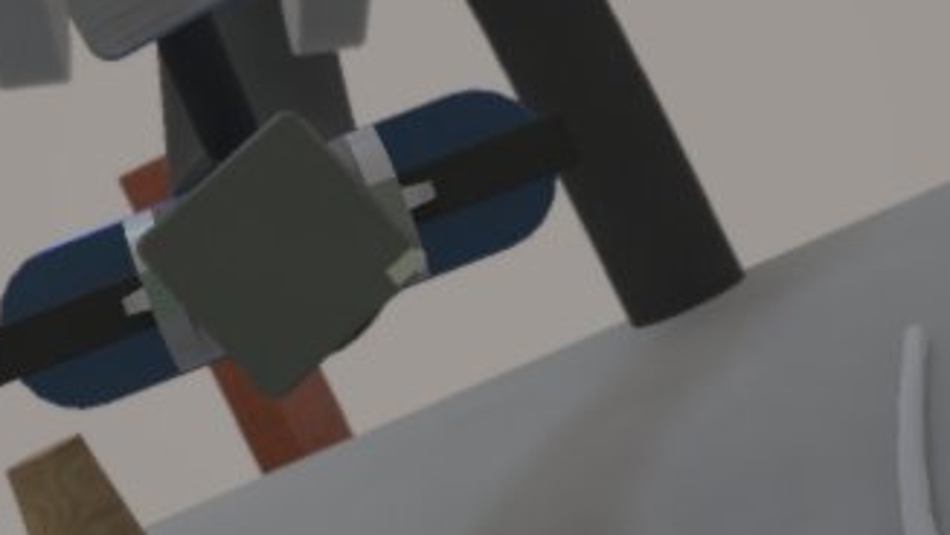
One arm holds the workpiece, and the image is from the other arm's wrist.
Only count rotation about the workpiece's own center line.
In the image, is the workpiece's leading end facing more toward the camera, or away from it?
toward

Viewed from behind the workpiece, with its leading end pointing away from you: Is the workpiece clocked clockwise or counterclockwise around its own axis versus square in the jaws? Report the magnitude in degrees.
21 degrees clockwise
